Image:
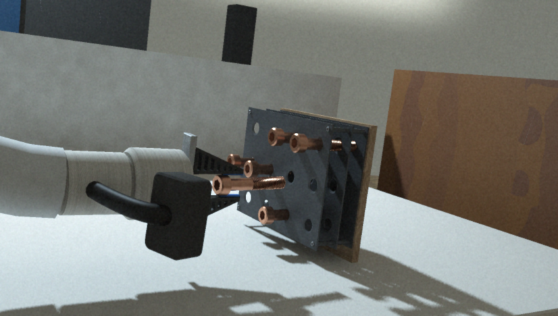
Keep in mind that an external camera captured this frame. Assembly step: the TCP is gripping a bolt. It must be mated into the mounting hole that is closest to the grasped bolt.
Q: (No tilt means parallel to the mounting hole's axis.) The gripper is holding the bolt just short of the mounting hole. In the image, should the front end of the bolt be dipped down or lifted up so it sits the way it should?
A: down
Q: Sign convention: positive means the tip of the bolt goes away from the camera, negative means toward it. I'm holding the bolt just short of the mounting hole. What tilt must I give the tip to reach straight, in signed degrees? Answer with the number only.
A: -4.9
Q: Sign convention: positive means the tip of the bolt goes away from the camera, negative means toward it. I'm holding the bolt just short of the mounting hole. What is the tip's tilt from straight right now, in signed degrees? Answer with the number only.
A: 4.9
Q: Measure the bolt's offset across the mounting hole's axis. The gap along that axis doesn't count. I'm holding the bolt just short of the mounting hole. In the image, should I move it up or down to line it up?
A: down
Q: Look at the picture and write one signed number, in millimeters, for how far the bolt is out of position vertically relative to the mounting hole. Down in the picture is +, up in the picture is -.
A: -2 mm
